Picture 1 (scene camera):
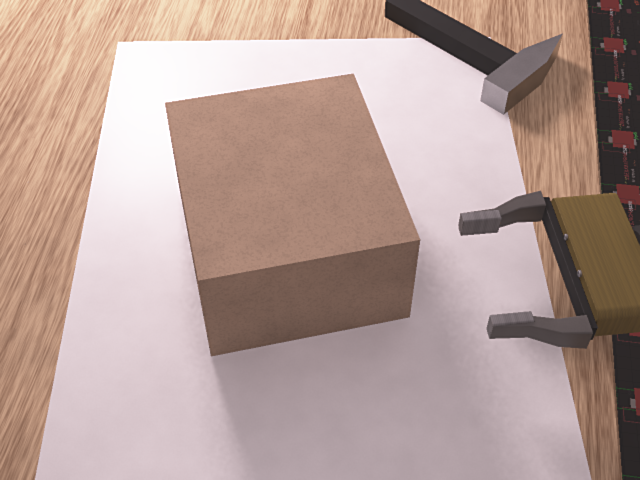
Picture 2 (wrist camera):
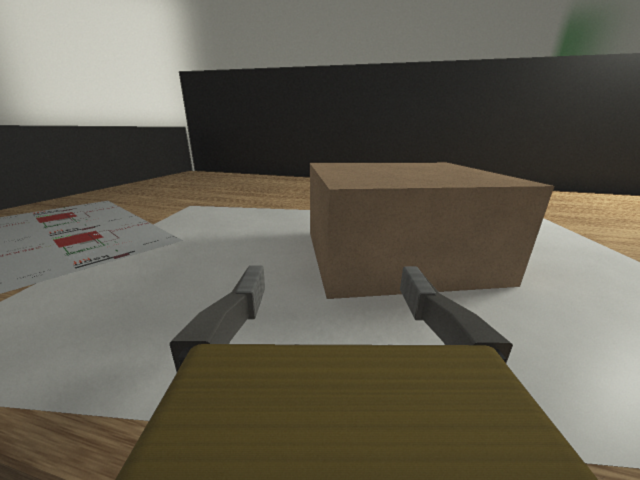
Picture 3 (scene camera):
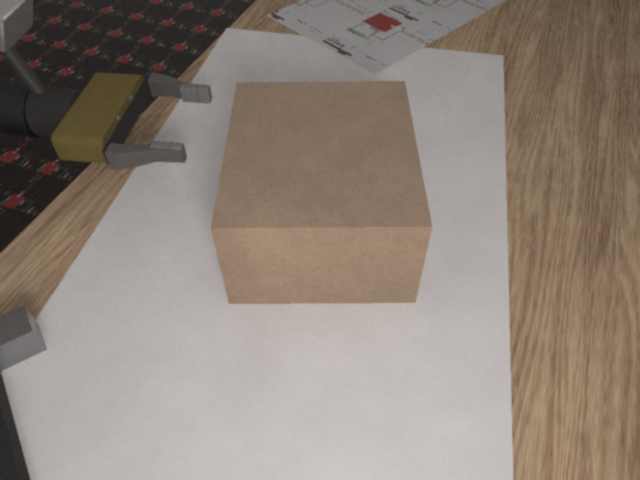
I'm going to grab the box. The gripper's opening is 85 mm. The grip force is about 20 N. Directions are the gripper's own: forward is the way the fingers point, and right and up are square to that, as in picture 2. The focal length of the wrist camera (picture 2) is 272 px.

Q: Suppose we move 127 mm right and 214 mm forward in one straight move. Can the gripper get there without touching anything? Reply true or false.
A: false

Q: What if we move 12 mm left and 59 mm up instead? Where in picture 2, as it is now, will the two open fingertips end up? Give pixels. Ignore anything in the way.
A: (234, 182) and (392, 184)

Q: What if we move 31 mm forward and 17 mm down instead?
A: (273, 275) and (386, 276)

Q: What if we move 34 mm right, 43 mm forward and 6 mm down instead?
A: (318, 256) and (427, 257)

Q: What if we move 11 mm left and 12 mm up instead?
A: (245, 259) and (386, 261)

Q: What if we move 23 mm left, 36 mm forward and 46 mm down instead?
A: (247, 304) and (352, 305)

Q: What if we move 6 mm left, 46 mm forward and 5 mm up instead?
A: (267, 241) and (377, 242)

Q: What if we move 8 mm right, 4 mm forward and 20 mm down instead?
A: (279, 300) and (407, 301)
